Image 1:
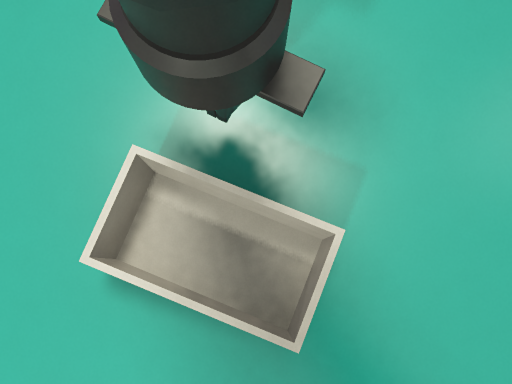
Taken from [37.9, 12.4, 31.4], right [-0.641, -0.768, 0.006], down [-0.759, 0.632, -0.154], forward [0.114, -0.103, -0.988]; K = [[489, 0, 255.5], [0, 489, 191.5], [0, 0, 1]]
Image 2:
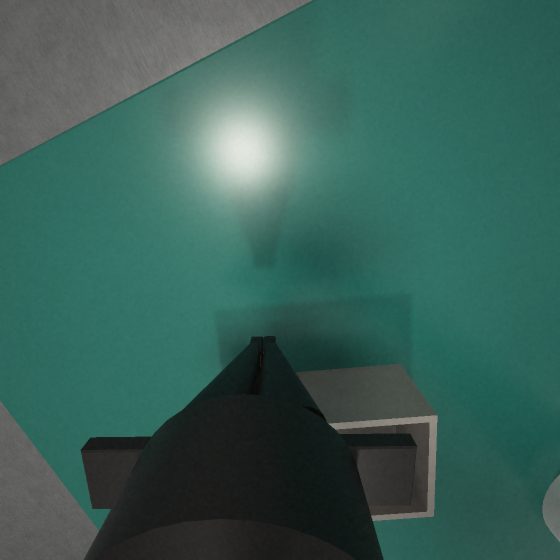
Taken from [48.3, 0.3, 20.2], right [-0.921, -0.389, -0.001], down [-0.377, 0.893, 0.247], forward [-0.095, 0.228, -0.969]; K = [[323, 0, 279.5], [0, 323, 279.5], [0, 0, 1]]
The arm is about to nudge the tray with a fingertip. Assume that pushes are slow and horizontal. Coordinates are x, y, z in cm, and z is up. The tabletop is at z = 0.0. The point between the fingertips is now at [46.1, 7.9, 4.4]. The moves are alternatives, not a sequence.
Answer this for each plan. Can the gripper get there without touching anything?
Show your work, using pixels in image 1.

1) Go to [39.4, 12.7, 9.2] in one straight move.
Path of the gripper's tip: [222, 107] to [227, 246]
Height above the table: 4.4 cm to 9.2 cm
Nothing is in the way.
Answer: Yes

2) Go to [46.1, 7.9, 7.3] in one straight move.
Path of the gripper's tip: [222, 107] to [219, 89]
Height above the table: 4.4 cm to 7.3 cm
Nothing is in the way.
Answer: Yes

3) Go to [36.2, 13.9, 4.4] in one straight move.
Path of the gripper's tip: [222, 107] to [251, 310]
Height above the table: 4.4 cm to 4.4 cm
After 3.7 cm, a finger hits the tray at [234, 185].
Answer: No

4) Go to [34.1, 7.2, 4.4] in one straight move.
Path of the gripper's tip: [222, 107] to [370, 261]
Height above the table: 4.4 cm to 4.4 cm
After 7.7 cm, a finger hits the tray at [322, 221].
Answer: No
